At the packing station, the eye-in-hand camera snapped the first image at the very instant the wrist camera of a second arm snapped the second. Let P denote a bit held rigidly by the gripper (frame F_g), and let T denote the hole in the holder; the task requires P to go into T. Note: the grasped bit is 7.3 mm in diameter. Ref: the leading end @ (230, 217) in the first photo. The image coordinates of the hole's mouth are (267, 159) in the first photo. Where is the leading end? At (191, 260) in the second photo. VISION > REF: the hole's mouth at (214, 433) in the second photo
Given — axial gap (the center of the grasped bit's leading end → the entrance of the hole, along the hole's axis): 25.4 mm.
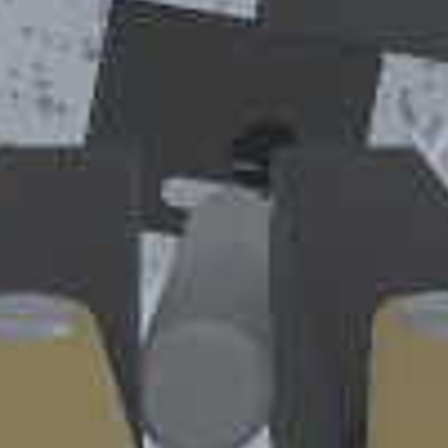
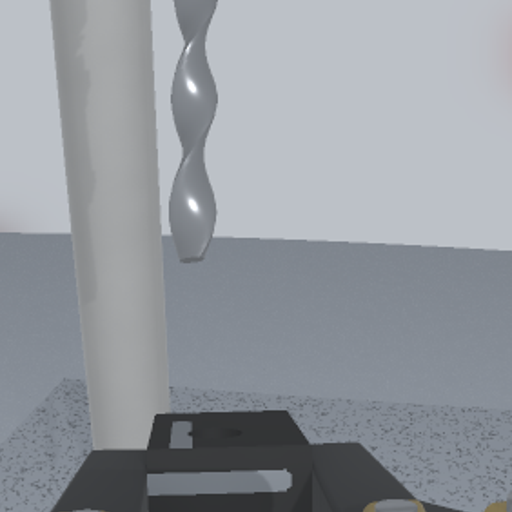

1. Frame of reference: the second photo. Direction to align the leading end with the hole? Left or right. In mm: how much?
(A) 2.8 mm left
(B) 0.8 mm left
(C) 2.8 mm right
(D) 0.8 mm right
C

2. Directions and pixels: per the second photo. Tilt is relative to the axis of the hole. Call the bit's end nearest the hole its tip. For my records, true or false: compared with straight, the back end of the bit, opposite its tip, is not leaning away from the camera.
False

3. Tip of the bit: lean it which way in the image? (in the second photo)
Right

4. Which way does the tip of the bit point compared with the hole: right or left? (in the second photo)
Left

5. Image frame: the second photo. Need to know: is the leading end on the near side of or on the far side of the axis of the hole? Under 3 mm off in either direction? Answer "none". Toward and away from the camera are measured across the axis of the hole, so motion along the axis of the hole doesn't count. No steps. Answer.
Far side

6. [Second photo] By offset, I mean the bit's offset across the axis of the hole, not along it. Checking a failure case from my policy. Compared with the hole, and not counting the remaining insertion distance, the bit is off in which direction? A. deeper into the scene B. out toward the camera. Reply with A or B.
A

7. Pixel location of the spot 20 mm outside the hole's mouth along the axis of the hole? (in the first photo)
(291, 190)

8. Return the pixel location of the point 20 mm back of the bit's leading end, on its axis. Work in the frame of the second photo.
(193, 132)

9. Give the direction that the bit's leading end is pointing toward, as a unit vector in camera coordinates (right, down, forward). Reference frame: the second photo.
[-0.01, 1.00, -0.03]

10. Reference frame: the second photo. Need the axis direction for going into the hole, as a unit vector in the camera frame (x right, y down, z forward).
[0.03, 1.00, 0.09]

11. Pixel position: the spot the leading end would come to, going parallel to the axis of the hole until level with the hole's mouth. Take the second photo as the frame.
(196, 426)

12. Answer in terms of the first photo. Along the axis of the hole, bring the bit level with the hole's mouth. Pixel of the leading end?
(208, 175)

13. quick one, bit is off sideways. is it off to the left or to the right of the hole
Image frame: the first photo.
to the left

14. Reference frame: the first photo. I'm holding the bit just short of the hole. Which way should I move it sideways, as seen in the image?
Right.
